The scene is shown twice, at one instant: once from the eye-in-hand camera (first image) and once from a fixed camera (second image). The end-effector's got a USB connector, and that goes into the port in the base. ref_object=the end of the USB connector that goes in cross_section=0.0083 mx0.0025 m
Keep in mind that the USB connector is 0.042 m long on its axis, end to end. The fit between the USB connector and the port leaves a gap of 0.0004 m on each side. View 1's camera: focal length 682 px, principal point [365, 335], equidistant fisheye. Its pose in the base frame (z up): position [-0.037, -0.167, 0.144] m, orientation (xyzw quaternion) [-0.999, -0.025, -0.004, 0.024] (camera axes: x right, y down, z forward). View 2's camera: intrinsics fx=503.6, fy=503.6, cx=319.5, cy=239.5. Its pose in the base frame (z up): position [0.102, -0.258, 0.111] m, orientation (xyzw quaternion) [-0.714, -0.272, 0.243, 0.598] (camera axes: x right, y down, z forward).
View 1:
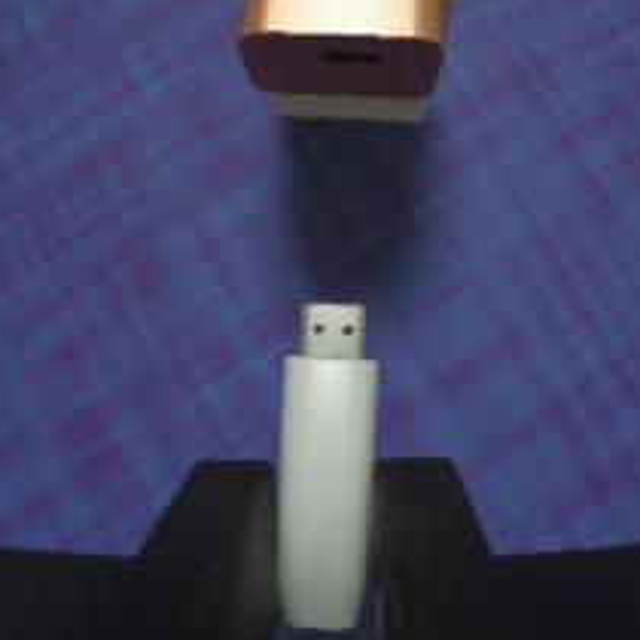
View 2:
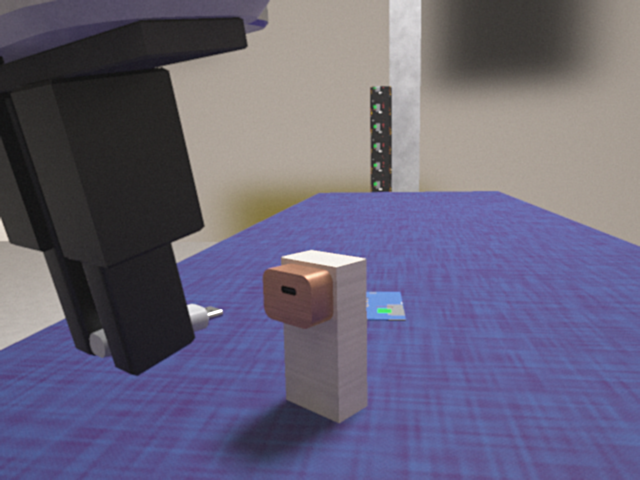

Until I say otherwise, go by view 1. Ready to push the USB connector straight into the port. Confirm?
Yes. It's lined up and straight, so push it straight in.
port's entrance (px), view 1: [352, 57]
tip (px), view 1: [334, 304]
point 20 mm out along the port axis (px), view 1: [343, 194]
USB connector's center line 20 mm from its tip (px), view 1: [326, 460]
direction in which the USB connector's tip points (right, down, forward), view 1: [0.05, -1.00, 0.05]
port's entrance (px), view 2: [288, 290]
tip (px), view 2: [216, 311]
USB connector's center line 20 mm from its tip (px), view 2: [165, 326]
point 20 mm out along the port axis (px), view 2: [249, 301]
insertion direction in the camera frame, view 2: [0.68, -0.14, 0.72]
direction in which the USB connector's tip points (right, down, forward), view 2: [0.68, -0.14, 0.72]
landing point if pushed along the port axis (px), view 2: [288, 290]
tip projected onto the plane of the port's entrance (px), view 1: [349, 57]
